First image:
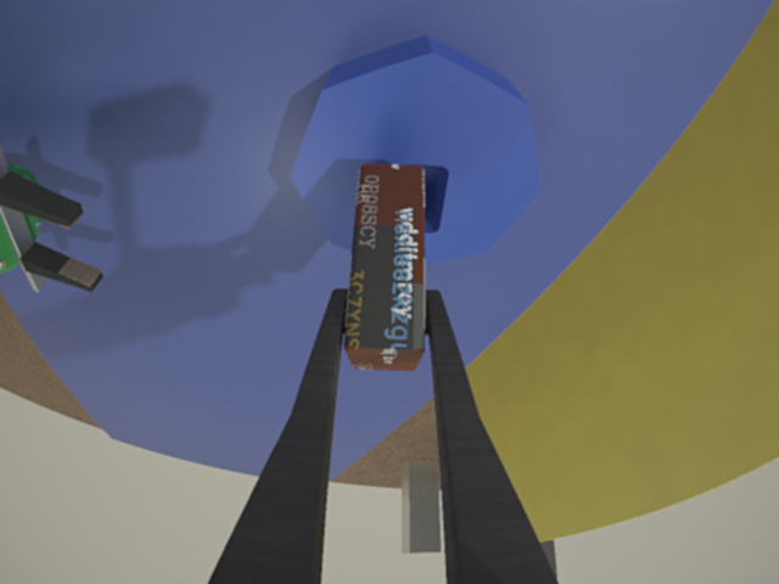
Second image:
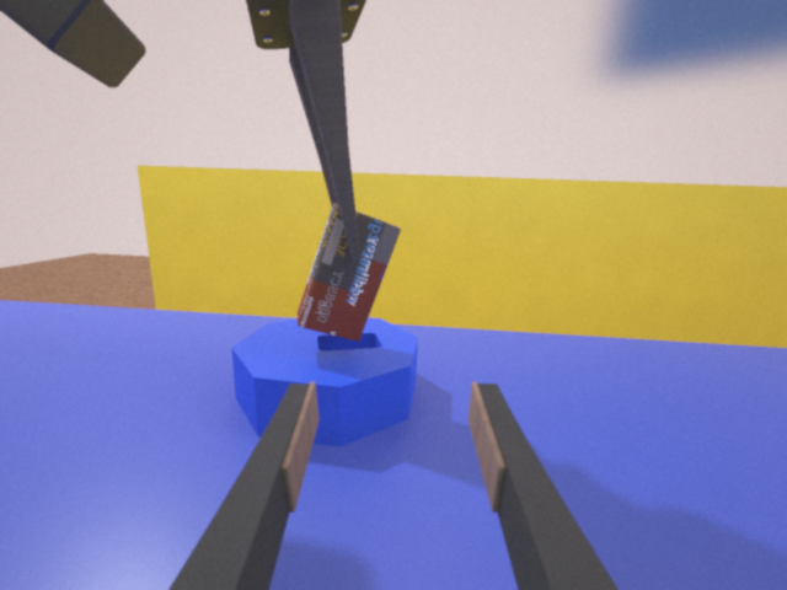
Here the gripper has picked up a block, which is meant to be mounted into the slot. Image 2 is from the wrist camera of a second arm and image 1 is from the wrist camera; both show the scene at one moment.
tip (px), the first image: (391, 192)
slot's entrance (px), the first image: (415, 200)
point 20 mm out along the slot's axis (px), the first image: (417, 225)
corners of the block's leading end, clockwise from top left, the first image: (360, 163), (423, 165), (416, 217), (365, 215)
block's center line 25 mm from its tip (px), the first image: (389, 240)
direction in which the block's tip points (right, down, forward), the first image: [0.04, -0.93, 0.37]
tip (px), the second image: (327, 327)
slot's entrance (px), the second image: (348, 341)
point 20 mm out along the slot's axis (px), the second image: (349, 314)
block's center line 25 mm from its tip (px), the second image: (340, 292)
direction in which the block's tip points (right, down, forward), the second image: [-0.35, 0.92, 0.18]
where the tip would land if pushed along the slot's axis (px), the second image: (327, 350)
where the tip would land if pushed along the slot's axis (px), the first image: (391, 174)

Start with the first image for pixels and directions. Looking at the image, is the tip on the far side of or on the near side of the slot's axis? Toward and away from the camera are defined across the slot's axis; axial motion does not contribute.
near side

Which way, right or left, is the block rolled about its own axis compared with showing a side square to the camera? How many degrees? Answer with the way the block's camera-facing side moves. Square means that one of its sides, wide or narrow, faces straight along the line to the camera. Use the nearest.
1° left

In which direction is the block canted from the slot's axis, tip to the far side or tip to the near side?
near side

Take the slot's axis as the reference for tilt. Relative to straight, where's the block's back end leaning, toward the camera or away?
It's leaning away from the camera.

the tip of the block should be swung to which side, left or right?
left

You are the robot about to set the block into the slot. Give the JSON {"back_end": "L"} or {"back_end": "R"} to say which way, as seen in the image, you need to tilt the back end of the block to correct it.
{"back_end": "R"}
